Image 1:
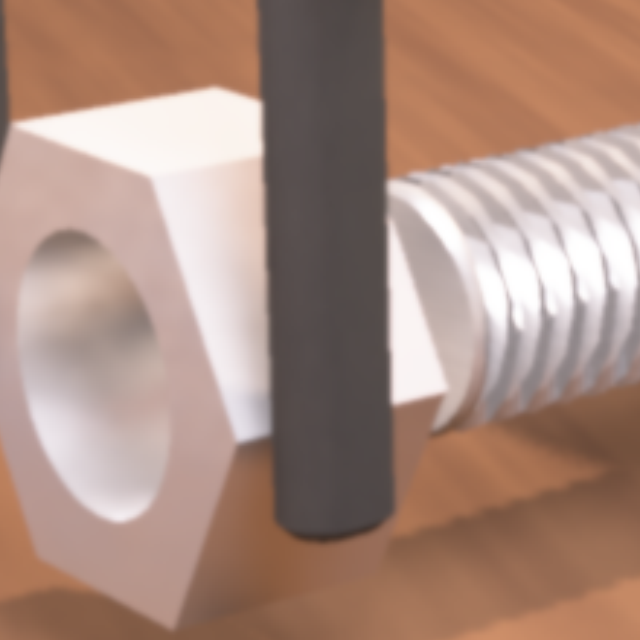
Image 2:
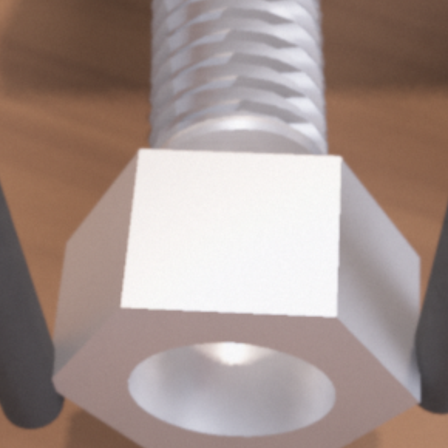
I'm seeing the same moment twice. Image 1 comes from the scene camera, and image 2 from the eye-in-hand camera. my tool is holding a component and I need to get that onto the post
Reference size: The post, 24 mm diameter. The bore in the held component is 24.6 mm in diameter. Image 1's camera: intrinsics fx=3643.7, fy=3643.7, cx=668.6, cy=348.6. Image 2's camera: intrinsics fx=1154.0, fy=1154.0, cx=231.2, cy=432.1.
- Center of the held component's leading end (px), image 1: (298, 328)
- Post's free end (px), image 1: (394, 313)
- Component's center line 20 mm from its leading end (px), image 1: (95, 374)
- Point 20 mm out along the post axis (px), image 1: (209, 360)
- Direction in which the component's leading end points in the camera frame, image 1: [0.78, -0.19, 0.60]
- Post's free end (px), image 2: (239, 183)
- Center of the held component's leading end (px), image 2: (241, 248)
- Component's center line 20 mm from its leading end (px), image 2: (232, 390)
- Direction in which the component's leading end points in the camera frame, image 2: [0.06, -0.91, 0.41]
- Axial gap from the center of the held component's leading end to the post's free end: 11 mm
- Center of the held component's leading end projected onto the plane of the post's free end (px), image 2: (240, 178)
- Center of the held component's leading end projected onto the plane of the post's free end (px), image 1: (395, 304)
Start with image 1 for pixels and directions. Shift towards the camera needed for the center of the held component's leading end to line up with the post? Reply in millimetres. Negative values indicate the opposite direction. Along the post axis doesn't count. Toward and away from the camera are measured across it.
0
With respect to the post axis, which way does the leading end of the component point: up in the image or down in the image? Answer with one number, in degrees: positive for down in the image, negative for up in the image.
1
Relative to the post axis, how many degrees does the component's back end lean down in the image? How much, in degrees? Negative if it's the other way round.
-1
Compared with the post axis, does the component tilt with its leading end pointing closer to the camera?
Yes
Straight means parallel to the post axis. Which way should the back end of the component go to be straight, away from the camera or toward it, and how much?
Toward the camera, 4 degrees.
